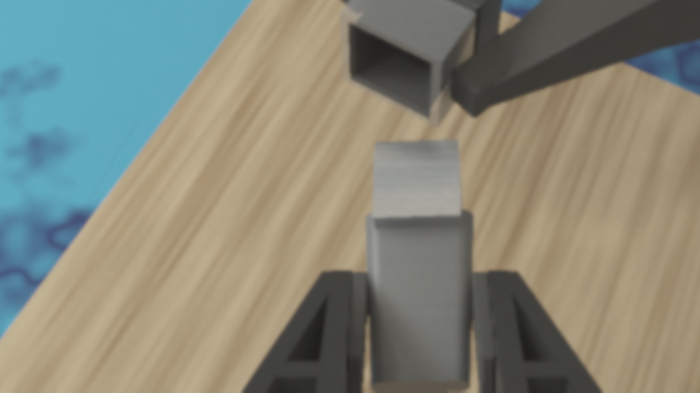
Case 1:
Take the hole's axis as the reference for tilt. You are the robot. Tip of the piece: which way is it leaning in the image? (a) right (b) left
b
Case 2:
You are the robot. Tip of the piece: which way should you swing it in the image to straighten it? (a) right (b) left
a
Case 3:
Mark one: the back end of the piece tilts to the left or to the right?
right
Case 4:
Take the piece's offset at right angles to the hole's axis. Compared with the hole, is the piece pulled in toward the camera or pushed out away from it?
Pushed out
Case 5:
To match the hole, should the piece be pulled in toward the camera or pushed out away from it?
Pulled in
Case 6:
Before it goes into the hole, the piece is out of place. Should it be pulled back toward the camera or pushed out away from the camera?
Pulled back
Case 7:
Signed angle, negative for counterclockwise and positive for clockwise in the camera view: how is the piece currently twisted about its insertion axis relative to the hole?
-4.6°
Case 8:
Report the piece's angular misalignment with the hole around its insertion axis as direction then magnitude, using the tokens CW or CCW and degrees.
CCW 4.6
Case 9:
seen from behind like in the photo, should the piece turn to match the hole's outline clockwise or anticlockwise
clockwise
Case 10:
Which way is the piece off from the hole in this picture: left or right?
right
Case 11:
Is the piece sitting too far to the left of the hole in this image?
No
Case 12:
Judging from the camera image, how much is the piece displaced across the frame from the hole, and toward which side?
12.4 mm toward the right
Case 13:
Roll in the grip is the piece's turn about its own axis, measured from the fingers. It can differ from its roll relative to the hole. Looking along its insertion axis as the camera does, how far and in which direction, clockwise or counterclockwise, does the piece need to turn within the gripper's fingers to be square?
It needs to turn 4.2° clockwise in the fingers.
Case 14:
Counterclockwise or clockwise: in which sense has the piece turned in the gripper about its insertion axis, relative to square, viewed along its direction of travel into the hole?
Counterclockwise
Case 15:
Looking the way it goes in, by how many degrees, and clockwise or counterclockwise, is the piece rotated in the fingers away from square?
It's rotated 4.2° counterclockwise away from square.
